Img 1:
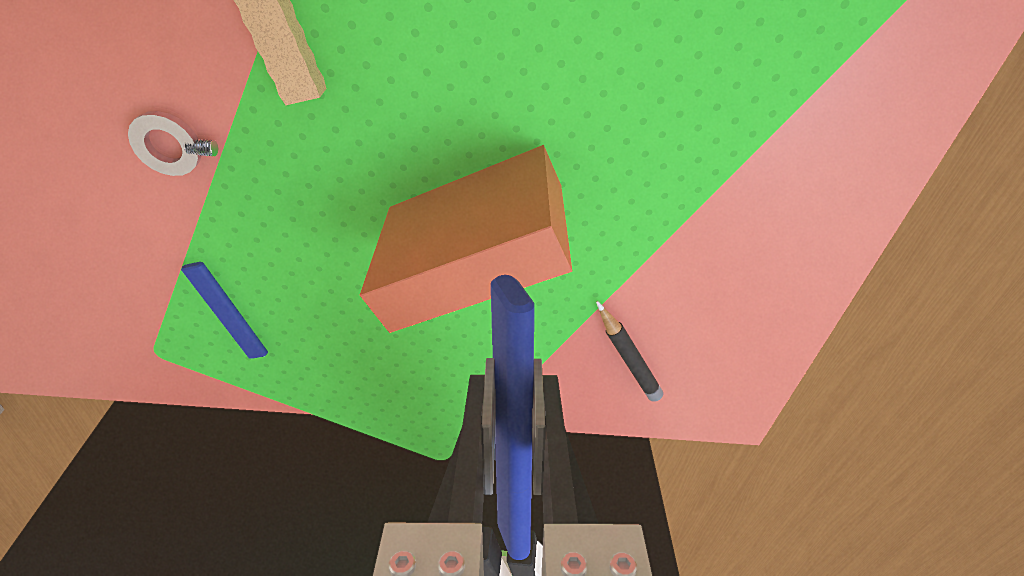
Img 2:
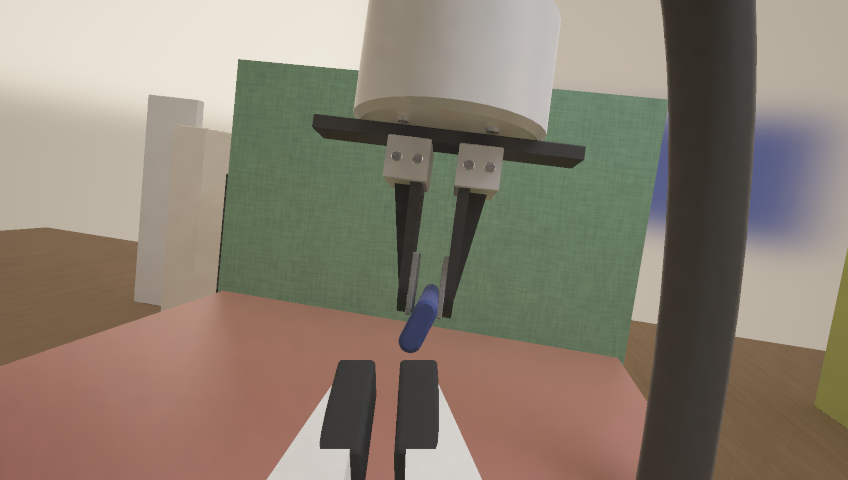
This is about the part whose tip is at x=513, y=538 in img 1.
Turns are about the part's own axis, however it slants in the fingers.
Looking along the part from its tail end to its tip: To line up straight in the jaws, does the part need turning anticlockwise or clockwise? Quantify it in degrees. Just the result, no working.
20 deg clockwise
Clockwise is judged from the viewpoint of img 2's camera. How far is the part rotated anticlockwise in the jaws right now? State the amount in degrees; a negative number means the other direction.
-20
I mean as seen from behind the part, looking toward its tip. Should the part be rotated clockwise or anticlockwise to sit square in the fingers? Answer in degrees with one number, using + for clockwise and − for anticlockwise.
20
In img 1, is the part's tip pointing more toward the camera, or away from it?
away
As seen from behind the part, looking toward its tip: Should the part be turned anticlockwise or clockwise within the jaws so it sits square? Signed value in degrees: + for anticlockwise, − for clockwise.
-20
